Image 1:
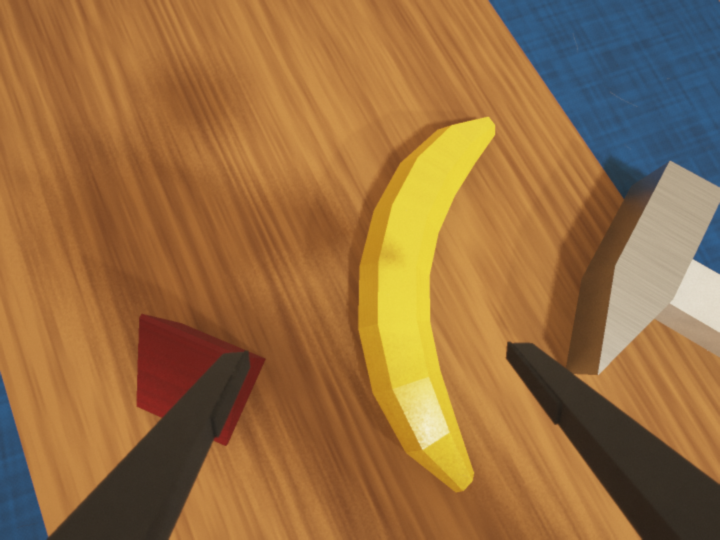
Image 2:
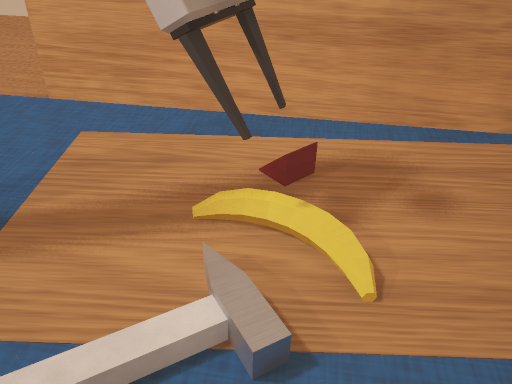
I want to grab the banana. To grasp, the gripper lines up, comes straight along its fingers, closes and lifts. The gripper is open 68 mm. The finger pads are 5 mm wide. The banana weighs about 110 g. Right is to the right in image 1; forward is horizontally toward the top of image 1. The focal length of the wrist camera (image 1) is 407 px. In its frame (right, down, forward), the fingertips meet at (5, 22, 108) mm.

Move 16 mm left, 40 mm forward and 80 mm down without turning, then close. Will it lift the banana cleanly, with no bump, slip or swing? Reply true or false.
false

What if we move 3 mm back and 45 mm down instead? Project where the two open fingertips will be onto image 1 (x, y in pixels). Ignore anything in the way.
(280, 368) and (463, 361)

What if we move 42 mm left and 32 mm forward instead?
(106, 240) and (348, 233)

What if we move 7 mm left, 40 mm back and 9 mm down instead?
(221, 515) and (478, 505)

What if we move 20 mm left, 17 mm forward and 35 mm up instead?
(101, 263) and (462, 252)
